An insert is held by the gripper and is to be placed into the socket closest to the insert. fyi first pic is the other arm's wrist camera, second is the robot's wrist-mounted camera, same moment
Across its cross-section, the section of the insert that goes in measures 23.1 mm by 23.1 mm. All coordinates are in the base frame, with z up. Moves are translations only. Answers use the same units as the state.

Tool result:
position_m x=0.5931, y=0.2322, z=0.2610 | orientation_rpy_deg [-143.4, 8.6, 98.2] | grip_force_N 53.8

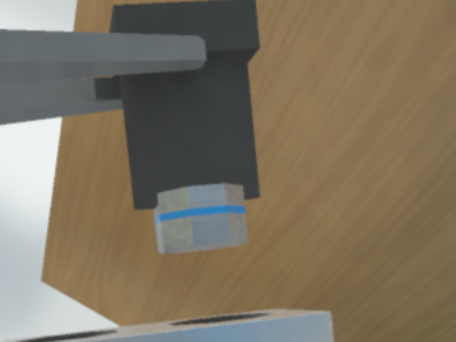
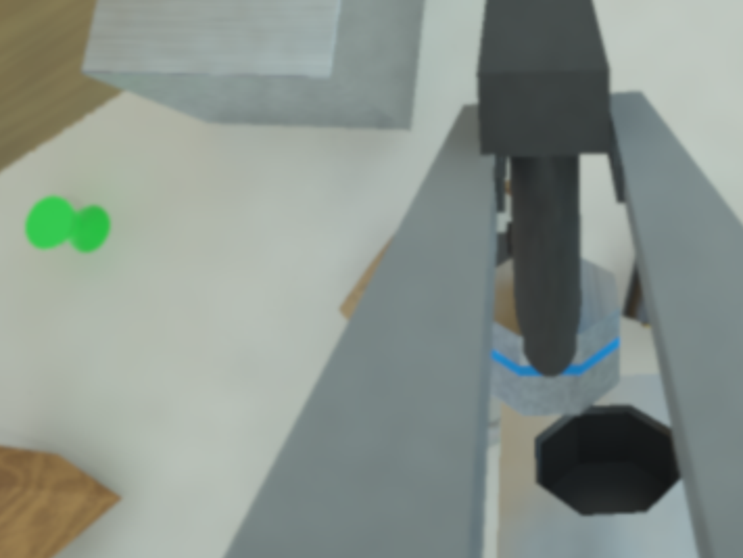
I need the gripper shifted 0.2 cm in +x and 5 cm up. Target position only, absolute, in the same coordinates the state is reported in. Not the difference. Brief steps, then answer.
Now at x=0.5931, y=0.2322, z=0.2610
Move by x=0.0020, y=0.0000, z=0.0500
x: 0.5931 + 0.0020 = 0.5951
y: 0.2322 + 0.0000 = 0.2322
z: 0.2610 + 0.0500 = 0.3110
Answer: x=0.5951, y=0.2322, z=0.3110
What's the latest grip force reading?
53.8 N
